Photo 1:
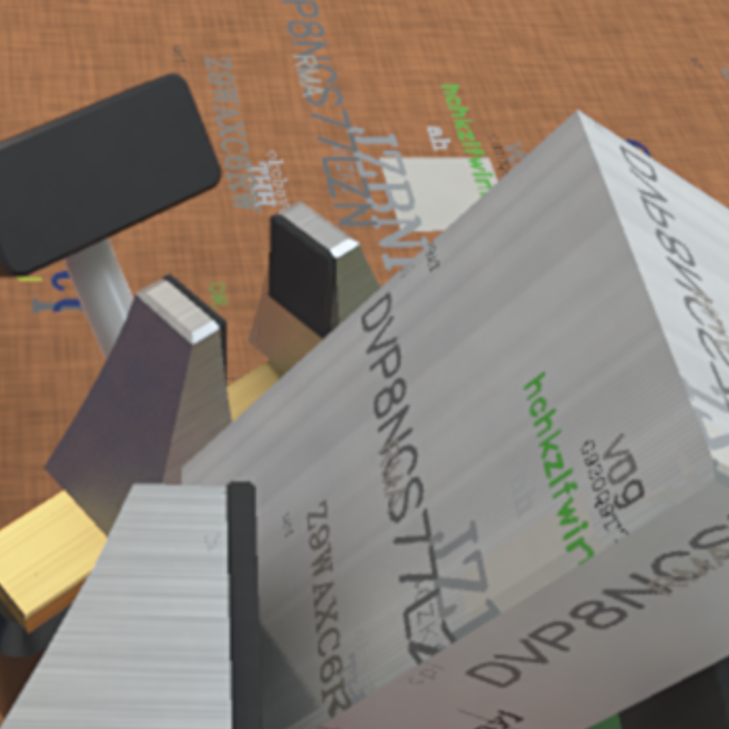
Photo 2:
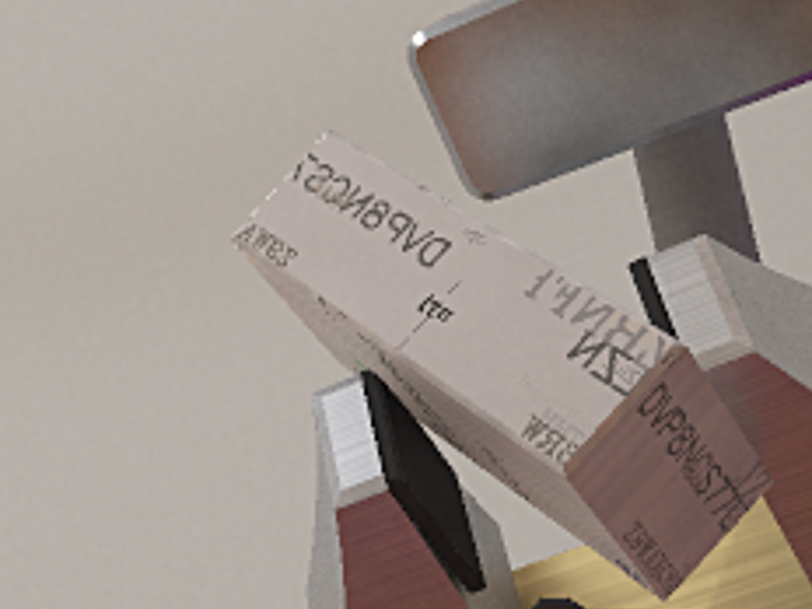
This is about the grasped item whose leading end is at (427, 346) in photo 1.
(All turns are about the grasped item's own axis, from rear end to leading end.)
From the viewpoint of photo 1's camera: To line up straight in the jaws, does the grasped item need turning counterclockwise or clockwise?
Counterclockwise
